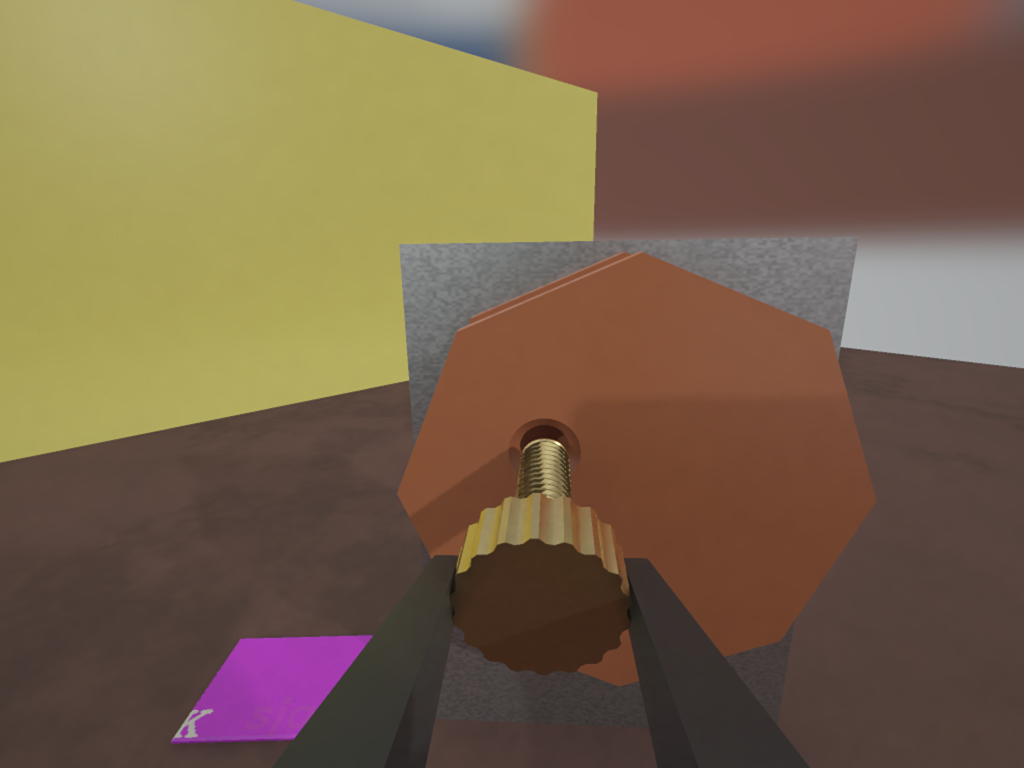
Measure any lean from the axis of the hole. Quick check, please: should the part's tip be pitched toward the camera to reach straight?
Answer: No

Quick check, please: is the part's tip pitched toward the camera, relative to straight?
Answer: Yes

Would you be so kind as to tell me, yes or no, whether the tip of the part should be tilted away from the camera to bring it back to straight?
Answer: Yes
